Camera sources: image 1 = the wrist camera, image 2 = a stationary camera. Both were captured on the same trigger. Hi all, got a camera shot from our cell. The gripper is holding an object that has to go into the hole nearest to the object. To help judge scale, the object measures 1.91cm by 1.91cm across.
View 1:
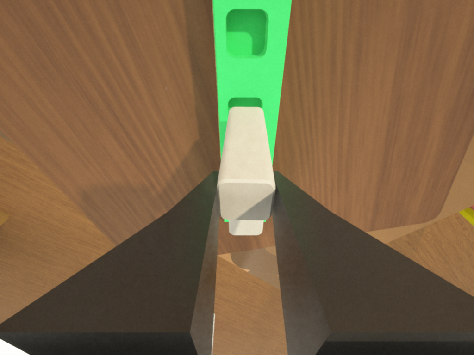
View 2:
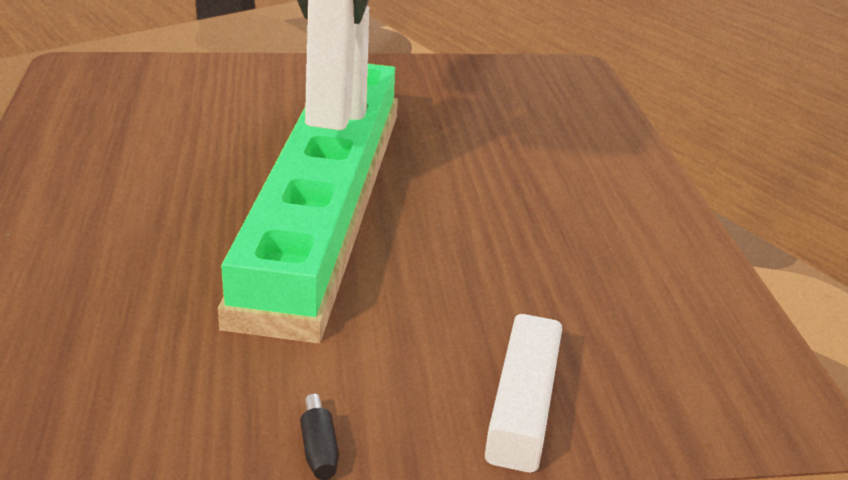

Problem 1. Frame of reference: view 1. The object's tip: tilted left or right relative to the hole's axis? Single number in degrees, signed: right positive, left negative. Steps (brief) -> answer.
Tip at [245, 122]
50 mm back along its center line: [245, 175]
If it were straight, that would be at [249, 175]
The difference has a component of 4.3 px left
At about 2.55 px/mm, that's 4.3 / 2.55 = 1.7 mm
Its rear end leans asin(1.7 / 50) = 2° that way, so its tip points right
Answer: 2

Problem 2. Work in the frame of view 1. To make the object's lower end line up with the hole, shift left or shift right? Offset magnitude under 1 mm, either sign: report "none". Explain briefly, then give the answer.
Tip at [245, 122], hole at [245, 114]
Gap along the axis ≈ 15.4 mm
Pushed straight in, it lands at [245, 112]
Its miss has a component of 0.3 px right
Scale that way ≈ 1.6 px/mm
Offset = 0.3 / 1.6 = 0.2 mm
Answer: none

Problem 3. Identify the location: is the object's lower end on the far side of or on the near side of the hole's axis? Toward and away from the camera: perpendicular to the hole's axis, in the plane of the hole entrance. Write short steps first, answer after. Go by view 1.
View 1: tip at [245, 122], hole at [245, 114]
View 2: tip at [328, 119], hole at [328, 147]
Let g be the gap along the axis, d the offset away from view 1's camera, and s the offset to the right in view 1
s ≈ 0.2 mm
In view 1 it looks 4.6 mm out along the axis: 0.37 g + 0.93 d = 4.6
In view 2 it looks 12.9 mm out along the axis: 0.88 g + 0.48 d + 0.05 s = 12.9
Solving: g = 15.3 mm, d = -1.1 mm
Answer: Near side

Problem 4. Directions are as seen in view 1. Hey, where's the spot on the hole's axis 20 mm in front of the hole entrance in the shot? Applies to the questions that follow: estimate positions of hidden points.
[246, 128]

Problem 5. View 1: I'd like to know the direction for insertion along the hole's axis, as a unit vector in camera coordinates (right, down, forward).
[0.00, -0.61, 0.79]

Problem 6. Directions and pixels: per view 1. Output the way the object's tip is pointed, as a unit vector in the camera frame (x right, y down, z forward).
[0.03, -0.61, 0.79]

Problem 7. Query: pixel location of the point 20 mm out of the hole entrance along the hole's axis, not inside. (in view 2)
[329, 109]

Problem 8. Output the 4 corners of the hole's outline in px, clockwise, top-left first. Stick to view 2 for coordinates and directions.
[311, 134], [355, 139], [346, 160], [301, 155]

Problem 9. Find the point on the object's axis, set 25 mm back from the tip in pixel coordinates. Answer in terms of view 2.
[330, 70]

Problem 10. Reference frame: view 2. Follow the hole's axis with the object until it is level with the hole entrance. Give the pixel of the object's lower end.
[328, 148]
